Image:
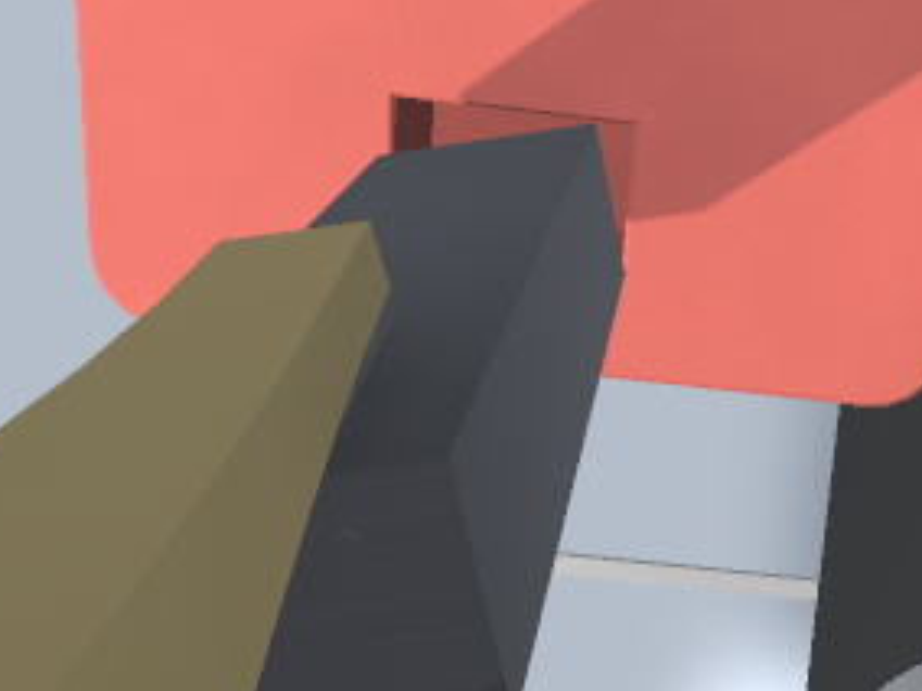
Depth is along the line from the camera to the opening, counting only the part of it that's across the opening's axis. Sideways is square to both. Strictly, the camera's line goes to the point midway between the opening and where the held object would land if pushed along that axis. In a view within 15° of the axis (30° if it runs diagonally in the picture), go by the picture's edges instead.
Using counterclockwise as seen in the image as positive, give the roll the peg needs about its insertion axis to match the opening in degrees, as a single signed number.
-16
